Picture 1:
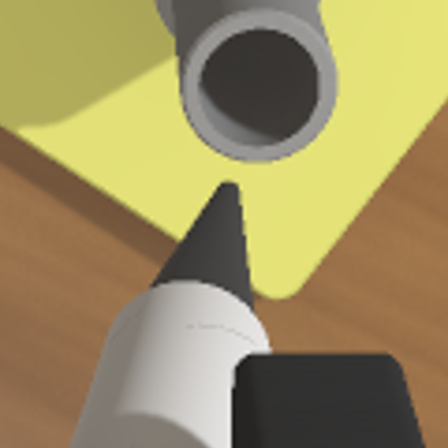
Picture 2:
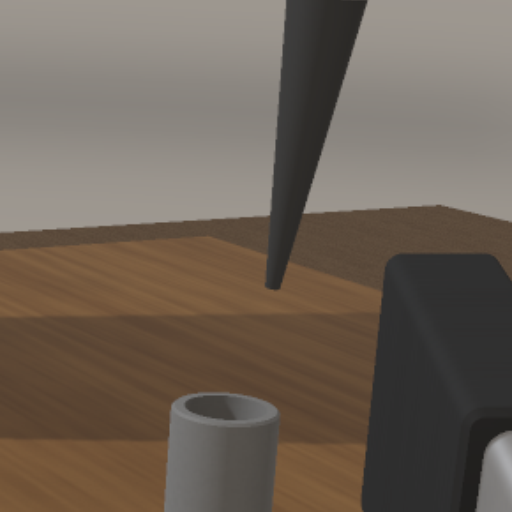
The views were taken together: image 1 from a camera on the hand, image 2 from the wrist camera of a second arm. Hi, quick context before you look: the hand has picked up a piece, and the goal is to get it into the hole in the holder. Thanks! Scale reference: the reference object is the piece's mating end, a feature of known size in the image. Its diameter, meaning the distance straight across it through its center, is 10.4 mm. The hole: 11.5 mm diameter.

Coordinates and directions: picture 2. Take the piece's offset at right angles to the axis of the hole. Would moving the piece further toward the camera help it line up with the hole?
Yes
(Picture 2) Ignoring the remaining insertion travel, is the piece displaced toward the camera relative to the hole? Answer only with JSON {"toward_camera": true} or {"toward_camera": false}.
{"toward_camera": false}
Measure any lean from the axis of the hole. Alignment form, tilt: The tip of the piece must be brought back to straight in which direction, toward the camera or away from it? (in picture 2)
The tip must be brought back 4° toward the camera.
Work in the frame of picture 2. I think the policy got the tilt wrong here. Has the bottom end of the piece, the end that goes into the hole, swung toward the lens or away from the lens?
away
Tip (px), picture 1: (228, 191)
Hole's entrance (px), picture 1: (259, 88)
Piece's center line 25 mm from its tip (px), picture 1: (205, 286)
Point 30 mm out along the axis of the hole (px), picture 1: (280, 194)
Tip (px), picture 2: (272, 287)
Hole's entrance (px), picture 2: (225, 407)
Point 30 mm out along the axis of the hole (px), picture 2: (242, 192)
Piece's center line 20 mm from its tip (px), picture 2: (299, 144)
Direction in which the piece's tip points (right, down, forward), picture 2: [-0.13, 0.93, 0.34]
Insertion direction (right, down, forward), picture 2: [-0.05, 0.97, 0.26]
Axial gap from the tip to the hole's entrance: 17 mm
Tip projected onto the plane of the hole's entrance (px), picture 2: (262, 405)
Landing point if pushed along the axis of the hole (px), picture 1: (220, 132)
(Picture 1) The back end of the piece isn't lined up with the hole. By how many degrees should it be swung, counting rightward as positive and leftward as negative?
+6°
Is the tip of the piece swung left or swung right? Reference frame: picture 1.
It's swung right.
